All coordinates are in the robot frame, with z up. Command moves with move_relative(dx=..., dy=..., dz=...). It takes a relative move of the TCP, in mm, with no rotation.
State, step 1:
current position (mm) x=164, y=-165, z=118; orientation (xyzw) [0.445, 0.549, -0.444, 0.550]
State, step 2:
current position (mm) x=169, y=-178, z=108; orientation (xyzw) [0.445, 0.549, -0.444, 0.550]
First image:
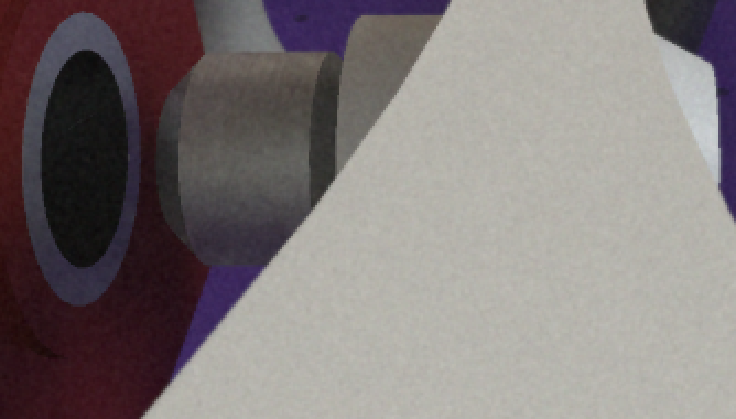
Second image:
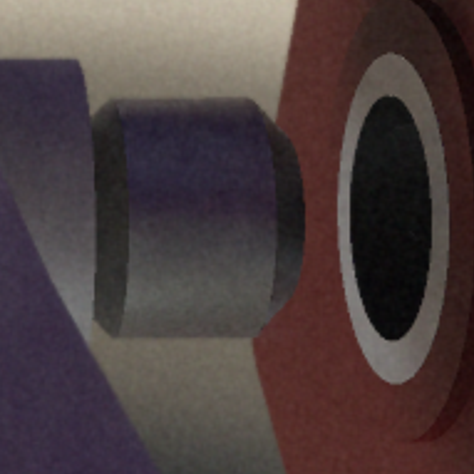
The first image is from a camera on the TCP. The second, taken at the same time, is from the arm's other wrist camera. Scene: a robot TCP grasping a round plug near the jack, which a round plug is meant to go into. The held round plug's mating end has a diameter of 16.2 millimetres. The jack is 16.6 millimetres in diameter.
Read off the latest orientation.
[0.445, 0.549, -0.444, 0.550]
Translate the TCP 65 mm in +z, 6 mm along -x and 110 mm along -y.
move_relative(dx=-6, dy=-110, dz=65)
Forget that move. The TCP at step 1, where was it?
x=164, y=-165, z=118
